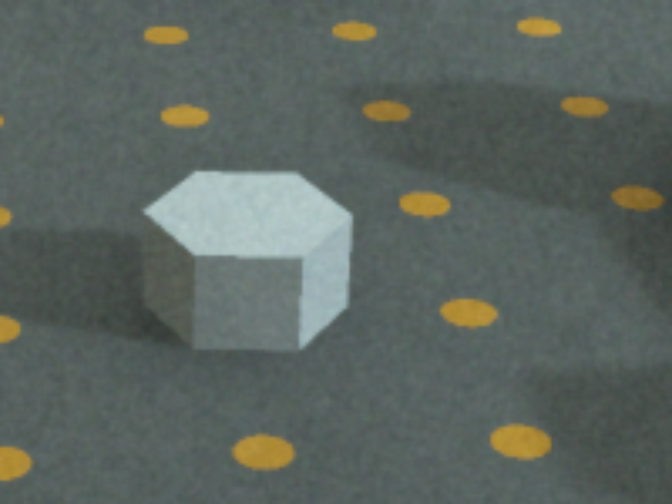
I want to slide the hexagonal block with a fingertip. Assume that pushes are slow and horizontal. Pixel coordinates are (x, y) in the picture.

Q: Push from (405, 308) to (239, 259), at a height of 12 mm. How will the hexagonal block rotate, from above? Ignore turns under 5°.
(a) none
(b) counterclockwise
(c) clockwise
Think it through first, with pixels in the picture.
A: In the picture, it goes mostly left.
The center of mass is at (246, 259).
The push's line passes through the center of mass.
Pushing left, through the center of mass, slides it with almost no turn.
Answer: a
